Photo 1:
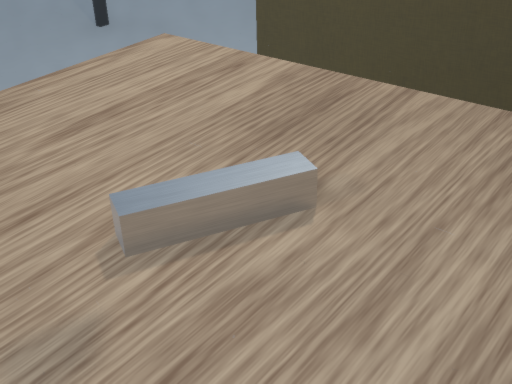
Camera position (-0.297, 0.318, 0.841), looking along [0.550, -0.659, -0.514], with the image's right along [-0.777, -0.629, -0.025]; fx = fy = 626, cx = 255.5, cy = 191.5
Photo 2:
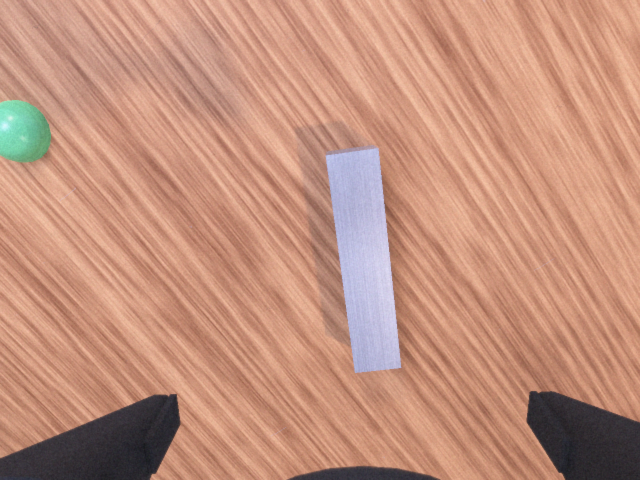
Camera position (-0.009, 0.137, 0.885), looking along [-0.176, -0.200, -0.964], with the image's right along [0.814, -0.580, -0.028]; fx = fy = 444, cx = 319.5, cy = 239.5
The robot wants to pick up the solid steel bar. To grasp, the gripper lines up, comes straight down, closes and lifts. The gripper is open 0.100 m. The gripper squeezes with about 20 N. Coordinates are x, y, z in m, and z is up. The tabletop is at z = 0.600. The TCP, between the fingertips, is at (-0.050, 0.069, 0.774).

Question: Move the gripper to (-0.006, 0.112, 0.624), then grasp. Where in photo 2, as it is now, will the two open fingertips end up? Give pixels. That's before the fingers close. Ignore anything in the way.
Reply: (276, 154) and (450, 150)

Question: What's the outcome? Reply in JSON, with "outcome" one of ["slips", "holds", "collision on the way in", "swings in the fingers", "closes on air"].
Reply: {"outcome": "swings in the fingers"}
